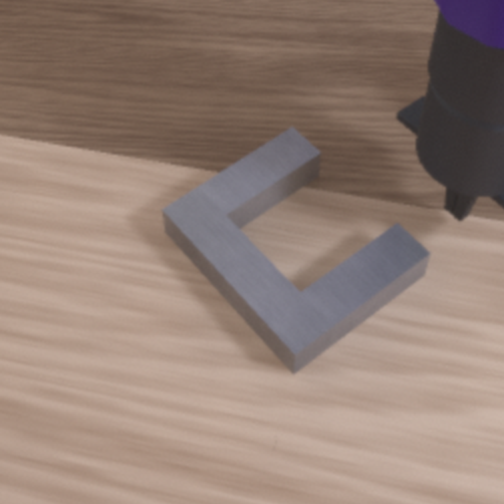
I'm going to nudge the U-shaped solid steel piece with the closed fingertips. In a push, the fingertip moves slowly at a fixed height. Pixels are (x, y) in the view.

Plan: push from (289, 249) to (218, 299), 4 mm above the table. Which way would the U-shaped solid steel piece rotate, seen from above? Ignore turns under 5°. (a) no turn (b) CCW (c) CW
a
